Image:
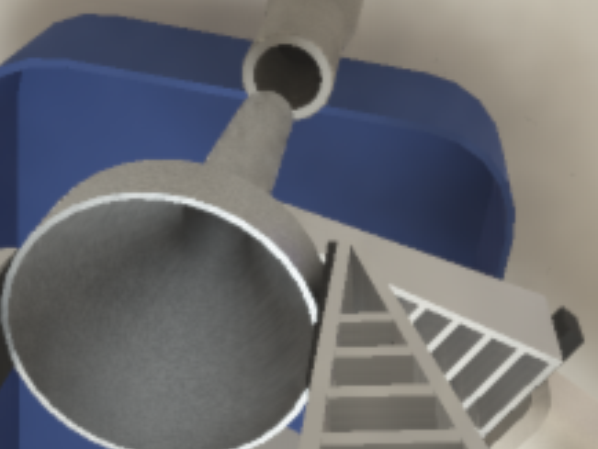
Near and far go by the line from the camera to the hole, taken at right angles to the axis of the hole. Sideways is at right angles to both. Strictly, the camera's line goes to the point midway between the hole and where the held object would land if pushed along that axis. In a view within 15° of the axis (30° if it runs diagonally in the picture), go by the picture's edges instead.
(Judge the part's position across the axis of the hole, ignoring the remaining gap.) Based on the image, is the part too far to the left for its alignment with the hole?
Yes
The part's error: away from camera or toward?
Away from the camera.
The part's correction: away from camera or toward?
Toward the camera.
